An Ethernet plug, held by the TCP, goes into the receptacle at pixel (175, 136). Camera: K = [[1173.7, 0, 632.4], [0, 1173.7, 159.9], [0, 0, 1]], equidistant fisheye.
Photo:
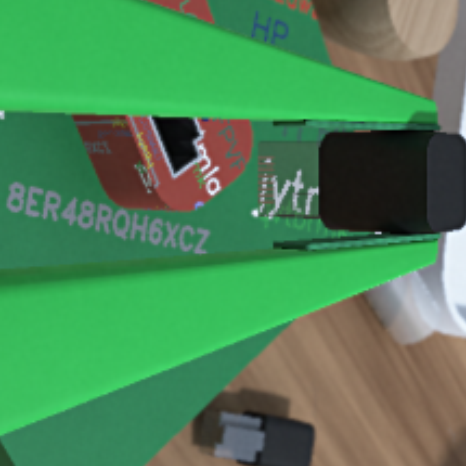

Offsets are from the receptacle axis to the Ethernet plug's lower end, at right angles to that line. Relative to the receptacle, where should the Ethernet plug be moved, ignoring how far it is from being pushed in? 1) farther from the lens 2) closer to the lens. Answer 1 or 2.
1
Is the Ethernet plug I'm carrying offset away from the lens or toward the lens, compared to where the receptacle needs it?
It's offset toward the lens.
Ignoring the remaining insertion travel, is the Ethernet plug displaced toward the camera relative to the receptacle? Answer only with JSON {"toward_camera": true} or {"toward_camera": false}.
{"toward_camera": true}
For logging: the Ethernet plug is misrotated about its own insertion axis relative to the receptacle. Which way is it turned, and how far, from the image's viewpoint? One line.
clockwise 29 degrees
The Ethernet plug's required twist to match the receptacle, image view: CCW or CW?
CCW
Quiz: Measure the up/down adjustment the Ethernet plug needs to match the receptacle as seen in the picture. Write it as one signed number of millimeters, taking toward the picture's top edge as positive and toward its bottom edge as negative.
+7.4 mm
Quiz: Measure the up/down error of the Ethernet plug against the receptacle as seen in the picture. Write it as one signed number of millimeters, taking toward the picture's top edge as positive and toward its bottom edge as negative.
-7.4 mm
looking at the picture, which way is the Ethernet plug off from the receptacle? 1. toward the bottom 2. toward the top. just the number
1
